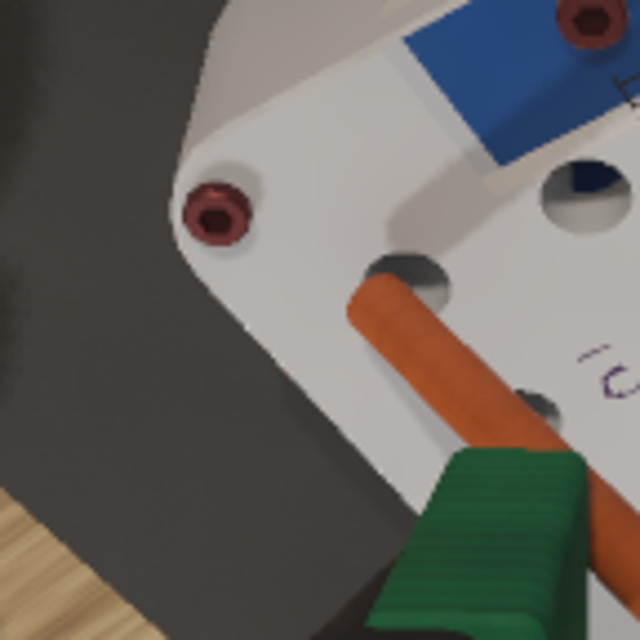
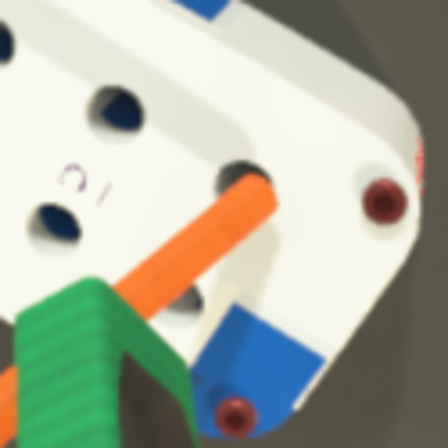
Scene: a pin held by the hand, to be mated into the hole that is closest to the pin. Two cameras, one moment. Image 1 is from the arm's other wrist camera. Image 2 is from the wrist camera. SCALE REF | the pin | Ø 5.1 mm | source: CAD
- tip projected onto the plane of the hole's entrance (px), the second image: (265, 186)
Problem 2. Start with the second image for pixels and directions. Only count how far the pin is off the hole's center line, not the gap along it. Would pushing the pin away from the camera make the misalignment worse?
No
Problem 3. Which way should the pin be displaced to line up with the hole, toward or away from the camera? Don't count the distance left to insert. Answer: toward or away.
away
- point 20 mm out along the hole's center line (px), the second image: (210, 258)
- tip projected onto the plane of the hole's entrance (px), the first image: (374, 281)
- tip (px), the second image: (262, 193)
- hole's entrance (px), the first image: (406, 288)
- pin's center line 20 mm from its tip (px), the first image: (516, 443)
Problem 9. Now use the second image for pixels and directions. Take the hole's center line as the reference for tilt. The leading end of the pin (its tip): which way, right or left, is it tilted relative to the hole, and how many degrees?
Right, 19.5°
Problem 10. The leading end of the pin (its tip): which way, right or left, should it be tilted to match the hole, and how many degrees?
Left, 19.5°
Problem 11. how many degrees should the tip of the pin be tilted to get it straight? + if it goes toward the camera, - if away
-28.5°
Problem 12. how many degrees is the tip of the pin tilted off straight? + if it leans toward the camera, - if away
+28.5°
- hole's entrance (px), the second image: (243, 190)
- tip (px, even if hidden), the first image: (372, 299)
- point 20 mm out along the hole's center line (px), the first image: (389, 465)
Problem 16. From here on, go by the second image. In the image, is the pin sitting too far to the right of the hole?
Yes
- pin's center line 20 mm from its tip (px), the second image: (140, 295)
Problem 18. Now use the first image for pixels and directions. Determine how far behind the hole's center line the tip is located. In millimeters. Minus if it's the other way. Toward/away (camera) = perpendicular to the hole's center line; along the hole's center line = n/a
-0.3
